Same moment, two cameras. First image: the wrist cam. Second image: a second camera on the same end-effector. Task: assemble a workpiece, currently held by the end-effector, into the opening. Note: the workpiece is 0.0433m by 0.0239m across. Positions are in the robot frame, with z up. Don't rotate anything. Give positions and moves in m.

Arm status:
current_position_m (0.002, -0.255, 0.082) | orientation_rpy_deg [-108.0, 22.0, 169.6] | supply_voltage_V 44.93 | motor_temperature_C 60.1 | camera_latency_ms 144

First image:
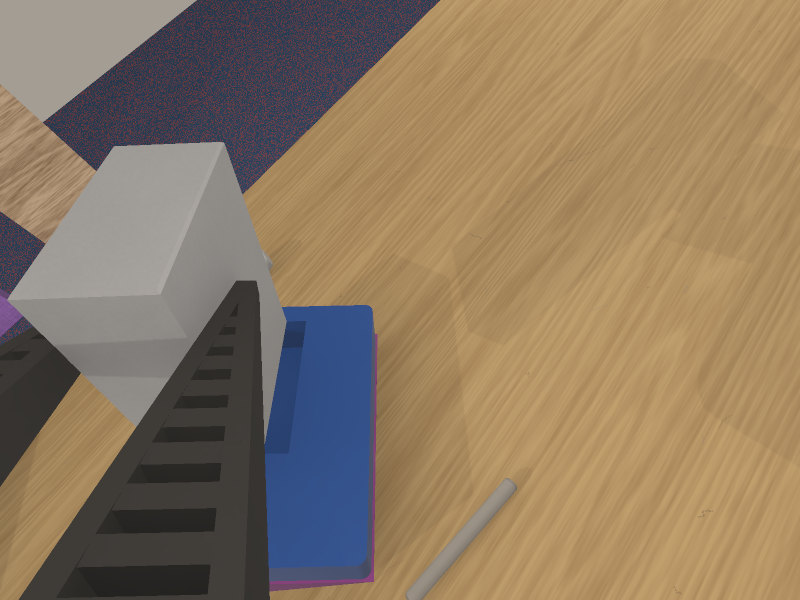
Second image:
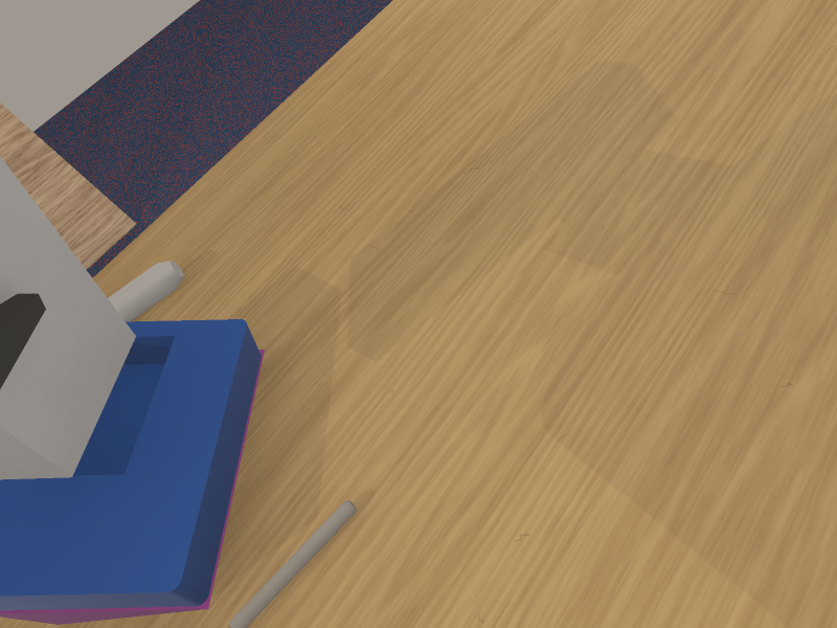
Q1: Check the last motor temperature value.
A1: 60.1 C
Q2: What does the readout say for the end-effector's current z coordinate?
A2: 0.082 m
